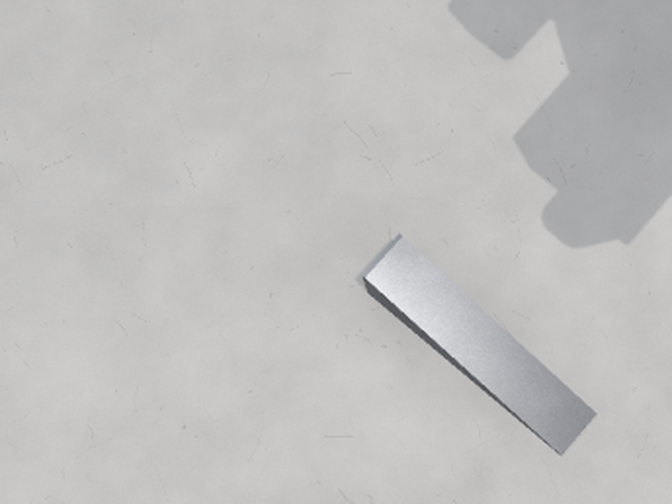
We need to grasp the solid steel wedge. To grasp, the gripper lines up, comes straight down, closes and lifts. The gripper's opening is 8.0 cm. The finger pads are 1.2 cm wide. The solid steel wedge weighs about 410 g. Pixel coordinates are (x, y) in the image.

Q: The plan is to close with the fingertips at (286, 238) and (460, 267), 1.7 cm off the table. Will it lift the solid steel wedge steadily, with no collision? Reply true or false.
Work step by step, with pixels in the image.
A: Way in: clear.
The fingers overlap it by 1.6 cm from their tips.
They meet a corner or a slope.
That's too steep for friction to hold.
Answer: false
